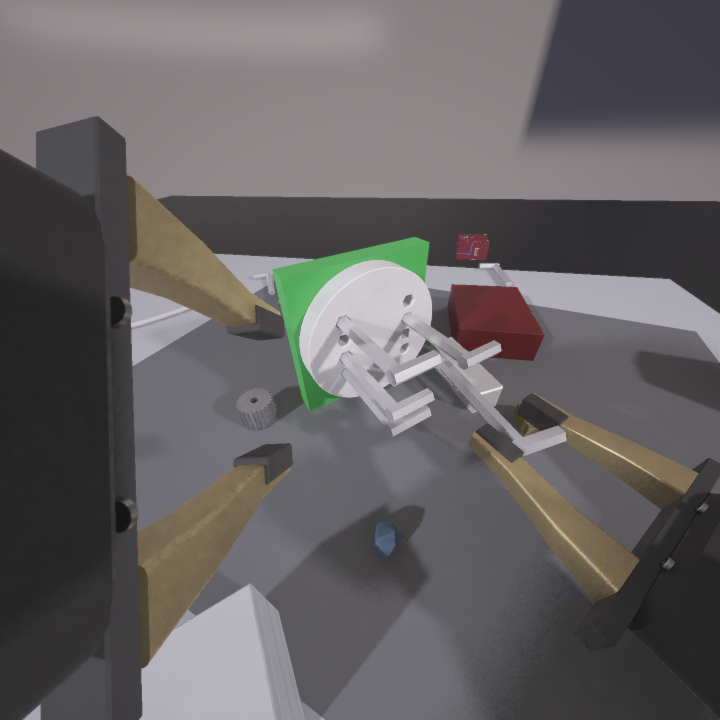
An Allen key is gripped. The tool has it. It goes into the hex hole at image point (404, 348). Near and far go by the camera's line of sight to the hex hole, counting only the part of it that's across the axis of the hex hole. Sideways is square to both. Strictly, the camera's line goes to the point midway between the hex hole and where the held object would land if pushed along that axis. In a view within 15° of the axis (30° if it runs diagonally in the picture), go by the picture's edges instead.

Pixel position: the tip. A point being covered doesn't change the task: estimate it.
(444,365)
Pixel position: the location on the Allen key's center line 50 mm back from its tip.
(491,416)
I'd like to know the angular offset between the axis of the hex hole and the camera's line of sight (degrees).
52°
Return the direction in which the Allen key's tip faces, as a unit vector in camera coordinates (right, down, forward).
[-0.32, -0.57, 0.76]
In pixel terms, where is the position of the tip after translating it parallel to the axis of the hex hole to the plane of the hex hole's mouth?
(406,336)
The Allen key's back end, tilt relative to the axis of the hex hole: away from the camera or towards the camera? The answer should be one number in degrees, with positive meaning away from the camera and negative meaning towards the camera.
-10
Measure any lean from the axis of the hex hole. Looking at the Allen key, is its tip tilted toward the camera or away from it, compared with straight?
away
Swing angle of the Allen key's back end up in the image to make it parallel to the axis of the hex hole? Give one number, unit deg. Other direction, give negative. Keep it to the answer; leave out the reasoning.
8
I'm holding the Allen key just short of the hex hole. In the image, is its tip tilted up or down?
Up
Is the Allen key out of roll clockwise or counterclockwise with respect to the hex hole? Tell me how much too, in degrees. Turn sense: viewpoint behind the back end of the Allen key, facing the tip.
Unclear from this view: somewhere between 14° clockwise and 20° counterclockwise. A closer look or another angle would help.
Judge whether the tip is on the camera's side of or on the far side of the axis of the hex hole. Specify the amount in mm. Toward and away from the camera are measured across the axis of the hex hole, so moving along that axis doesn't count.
Camera's side, 8.4 mm
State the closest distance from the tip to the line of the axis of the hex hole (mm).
12.2 mm
